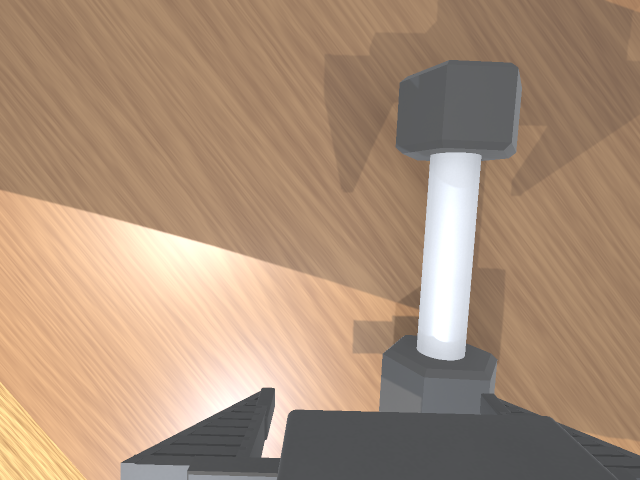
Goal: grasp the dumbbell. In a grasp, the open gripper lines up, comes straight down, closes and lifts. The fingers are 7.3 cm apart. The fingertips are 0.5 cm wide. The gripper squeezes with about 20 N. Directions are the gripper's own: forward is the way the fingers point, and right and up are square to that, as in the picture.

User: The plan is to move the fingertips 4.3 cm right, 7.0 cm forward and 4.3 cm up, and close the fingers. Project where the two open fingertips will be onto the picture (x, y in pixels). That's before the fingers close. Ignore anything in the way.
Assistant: (373, 255) and (511, 259)

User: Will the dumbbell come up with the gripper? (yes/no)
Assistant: yes
